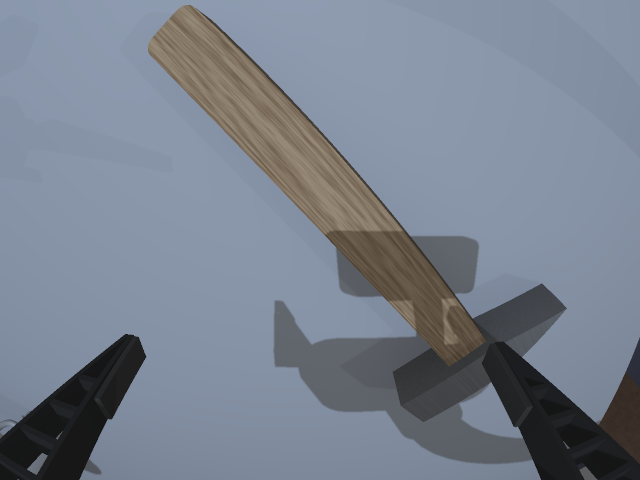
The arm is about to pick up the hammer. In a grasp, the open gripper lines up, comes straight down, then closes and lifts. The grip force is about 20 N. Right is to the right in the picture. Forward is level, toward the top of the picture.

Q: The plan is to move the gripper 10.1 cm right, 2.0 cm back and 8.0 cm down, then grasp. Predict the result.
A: A finger hits the hammer on the way in.
